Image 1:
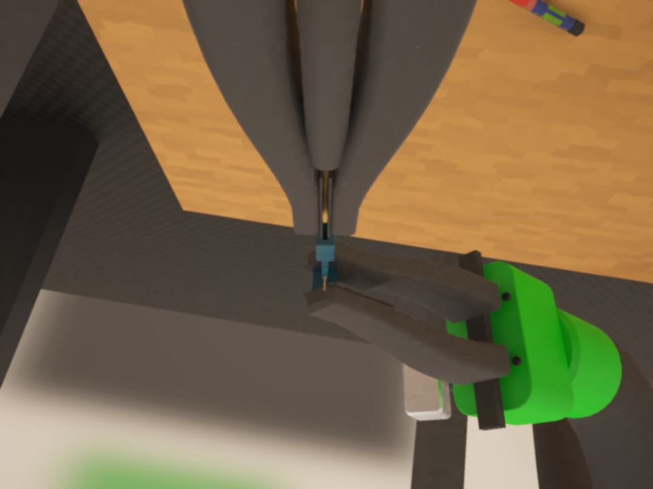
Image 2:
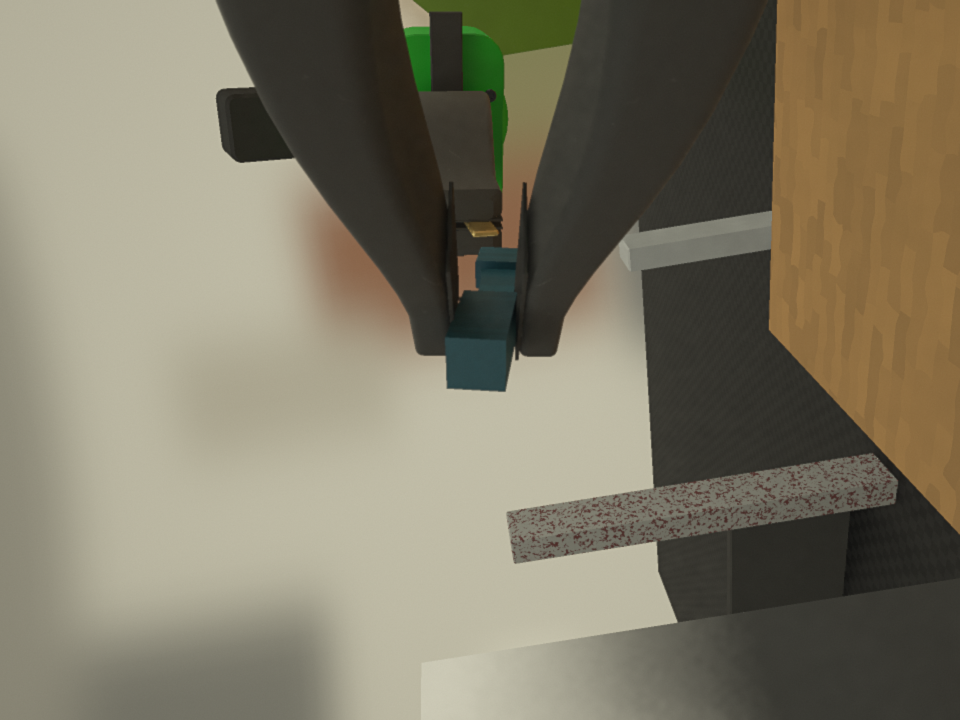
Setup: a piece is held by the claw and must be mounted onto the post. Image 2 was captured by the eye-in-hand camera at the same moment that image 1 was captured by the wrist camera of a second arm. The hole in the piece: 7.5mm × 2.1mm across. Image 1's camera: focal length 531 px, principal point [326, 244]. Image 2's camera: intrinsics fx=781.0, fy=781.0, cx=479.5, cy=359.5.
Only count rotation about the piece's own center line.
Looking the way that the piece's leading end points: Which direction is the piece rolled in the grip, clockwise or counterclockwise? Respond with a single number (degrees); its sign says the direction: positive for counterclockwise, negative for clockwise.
1
